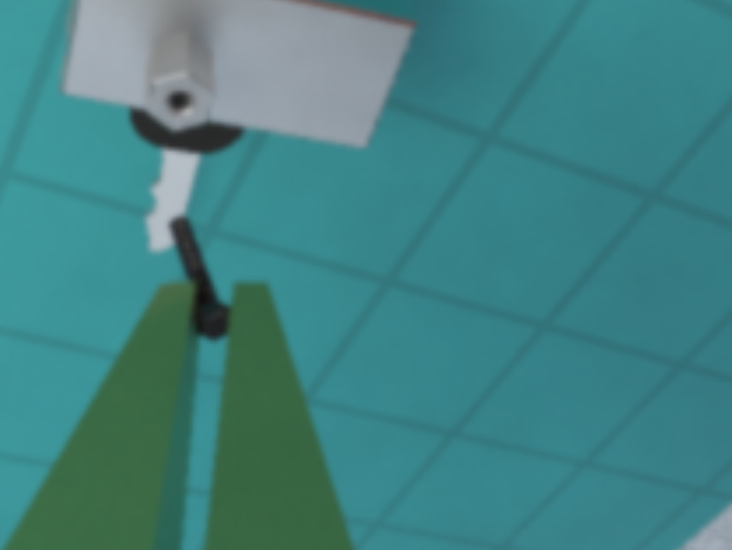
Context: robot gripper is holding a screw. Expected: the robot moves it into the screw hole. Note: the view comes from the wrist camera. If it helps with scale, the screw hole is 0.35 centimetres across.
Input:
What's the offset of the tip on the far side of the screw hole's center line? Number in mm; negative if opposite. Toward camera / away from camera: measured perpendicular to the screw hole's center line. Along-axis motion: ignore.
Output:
6

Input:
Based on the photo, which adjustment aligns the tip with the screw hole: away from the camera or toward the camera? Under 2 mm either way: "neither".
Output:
Toward

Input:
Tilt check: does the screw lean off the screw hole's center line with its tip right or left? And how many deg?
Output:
13° left

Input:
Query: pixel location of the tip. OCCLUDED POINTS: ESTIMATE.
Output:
(178, 223)

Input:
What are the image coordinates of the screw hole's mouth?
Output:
(180, 103)

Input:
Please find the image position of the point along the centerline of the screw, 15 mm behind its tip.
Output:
(205, 295)

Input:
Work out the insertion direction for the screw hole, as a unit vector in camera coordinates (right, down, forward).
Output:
[-0.12, -0.66, 0.74]

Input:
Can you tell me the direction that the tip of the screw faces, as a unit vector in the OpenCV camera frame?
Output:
[-0.34, -0.63, 0.70]

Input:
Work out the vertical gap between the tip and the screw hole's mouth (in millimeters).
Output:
20

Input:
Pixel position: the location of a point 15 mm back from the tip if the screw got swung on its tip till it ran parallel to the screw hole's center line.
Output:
(179, 299)

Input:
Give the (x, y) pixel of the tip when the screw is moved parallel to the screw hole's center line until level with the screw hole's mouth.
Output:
(176, 138)

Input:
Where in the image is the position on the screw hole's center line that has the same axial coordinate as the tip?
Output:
(182, 186)
